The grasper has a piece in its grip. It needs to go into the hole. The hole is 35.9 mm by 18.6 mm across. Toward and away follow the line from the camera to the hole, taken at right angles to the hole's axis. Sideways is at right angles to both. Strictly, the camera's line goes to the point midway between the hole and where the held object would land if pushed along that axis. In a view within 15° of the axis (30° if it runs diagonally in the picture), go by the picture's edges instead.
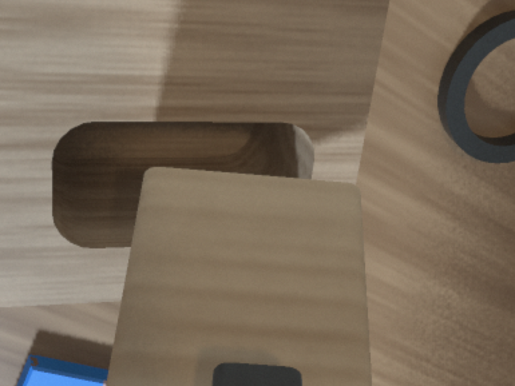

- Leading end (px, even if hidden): [251, 204]
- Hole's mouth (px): [186, 185]
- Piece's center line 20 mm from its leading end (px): [244, 315]
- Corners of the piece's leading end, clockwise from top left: [147, 166], [358, 183], [347, 239], [148, 223]
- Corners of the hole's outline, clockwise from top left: [51, 120], [320, 122], [301, 241], [52, 249]
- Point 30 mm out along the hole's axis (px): [242, 305]
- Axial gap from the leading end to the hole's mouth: 6.4 mm
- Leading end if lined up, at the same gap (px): [196, 207]
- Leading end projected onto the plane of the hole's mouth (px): [238, 182]
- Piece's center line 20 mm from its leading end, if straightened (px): [295, 282]
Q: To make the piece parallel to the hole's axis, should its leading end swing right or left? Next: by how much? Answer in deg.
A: Left, 21 deg
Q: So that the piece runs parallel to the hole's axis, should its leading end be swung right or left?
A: Left
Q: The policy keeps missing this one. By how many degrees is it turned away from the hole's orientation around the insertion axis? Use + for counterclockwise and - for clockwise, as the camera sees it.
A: 4°
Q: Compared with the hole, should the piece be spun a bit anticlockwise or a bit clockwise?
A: clockwise
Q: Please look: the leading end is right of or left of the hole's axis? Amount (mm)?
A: Right, 6.6 mm
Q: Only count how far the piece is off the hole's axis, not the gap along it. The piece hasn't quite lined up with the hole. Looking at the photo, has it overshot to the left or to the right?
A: It has overshot to the right.
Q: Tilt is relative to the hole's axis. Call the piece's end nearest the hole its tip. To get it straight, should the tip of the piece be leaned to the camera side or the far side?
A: Lean it 6° to the far side.
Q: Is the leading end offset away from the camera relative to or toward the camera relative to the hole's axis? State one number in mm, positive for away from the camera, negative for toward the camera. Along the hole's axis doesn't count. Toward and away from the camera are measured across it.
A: +3.3
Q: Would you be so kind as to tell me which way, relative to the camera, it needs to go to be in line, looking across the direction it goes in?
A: Toward the camera
